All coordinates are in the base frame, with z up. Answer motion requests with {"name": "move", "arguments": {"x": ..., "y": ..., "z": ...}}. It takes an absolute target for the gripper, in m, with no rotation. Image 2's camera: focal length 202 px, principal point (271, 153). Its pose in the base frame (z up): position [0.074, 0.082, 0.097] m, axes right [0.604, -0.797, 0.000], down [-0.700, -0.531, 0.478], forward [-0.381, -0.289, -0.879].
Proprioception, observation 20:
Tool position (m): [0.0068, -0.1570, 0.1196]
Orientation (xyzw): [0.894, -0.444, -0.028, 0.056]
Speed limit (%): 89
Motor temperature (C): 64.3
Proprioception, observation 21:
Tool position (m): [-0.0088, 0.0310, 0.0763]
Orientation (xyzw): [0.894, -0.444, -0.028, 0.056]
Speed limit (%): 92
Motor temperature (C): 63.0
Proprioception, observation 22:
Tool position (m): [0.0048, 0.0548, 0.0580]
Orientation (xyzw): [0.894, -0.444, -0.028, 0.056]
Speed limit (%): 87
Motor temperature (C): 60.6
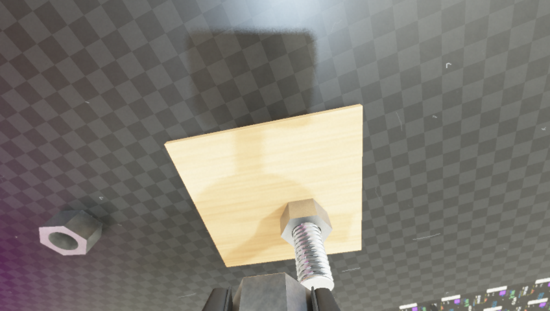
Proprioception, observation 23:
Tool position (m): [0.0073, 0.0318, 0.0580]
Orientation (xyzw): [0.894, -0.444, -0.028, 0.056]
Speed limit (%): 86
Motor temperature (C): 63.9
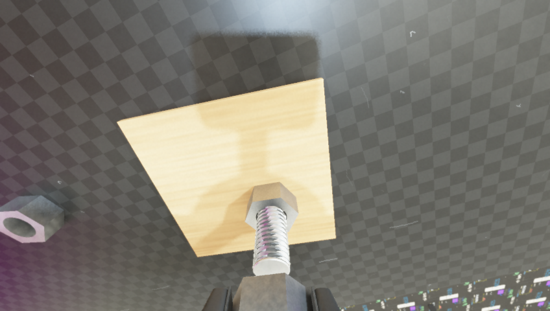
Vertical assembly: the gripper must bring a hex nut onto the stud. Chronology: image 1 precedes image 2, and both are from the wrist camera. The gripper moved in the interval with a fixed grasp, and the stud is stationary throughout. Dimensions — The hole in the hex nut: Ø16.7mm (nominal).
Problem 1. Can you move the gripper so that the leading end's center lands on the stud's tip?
{"name": "move", "arguments": {"x": 0.0074, "y": 0.0318, "z": 0.0493}}
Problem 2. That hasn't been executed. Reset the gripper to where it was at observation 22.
{"name": "move", "arguments": {"x": 0.0048, "y": 0.0548, "z": 0.0580}}
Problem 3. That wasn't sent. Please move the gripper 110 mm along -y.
{"name": "move", "arguments": {"x": 0.0073, "y": -0.0782, "z": 0.0580}}
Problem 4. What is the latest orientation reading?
[0.894, -0.444, -0.028, 0.056]
